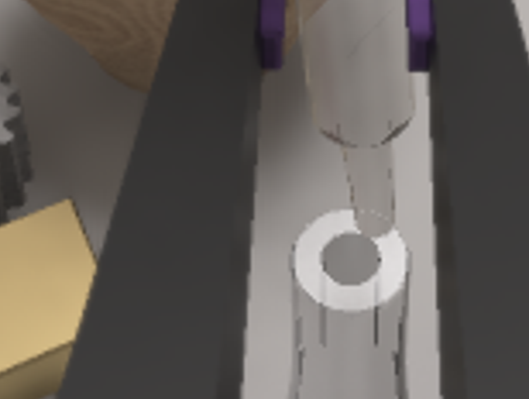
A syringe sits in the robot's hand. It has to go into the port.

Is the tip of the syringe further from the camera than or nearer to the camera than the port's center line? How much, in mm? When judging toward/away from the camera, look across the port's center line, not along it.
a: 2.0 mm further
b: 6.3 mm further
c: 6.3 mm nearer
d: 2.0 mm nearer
d

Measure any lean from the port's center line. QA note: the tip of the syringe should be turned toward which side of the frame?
Left

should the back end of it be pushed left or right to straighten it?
right

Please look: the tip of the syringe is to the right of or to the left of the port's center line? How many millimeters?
2.4 mm right

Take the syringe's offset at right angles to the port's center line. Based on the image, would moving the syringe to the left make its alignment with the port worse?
No
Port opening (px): (350, 258)
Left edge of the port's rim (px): (320, 257)
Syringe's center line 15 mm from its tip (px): (364, 119)
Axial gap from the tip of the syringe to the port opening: 9.3 mm
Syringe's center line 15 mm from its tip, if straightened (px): (378, 119)
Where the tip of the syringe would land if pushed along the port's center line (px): (373, 277)
